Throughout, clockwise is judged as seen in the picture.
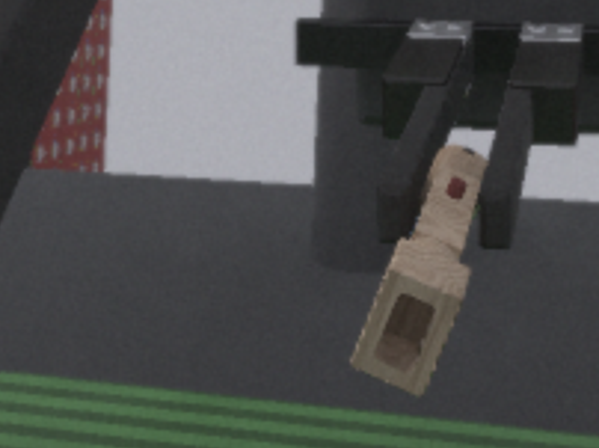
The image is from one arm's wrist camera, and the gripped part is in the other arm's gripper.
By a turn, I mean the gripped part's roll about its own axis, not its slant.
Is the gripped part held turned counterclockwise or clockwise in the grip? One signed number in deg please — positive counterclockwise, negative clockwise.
-21.9
